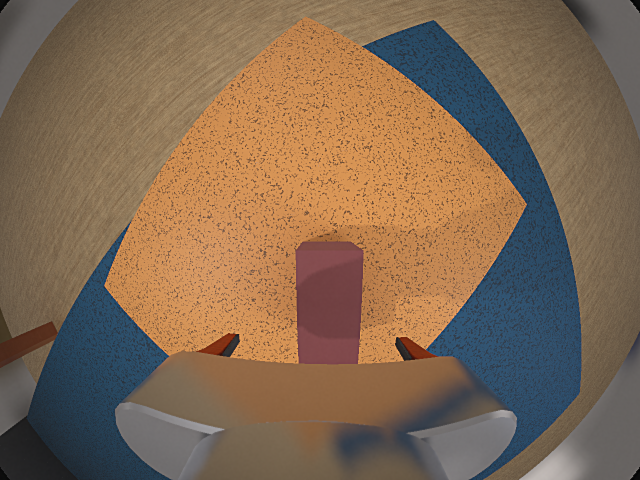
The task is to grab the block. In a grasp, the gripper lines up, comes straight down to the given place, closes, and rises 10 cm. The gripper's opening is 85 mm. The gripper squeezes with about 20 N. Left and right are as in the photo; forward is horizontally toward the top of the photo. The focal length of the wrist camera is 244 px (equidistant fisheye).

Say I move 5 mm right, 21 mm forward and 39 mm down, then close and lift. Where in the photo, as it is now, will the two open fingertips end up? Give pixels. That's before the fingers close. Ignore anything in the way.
[261, 283] and [387, 285]

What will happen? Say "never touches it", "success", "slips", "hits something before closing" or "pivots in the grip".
success
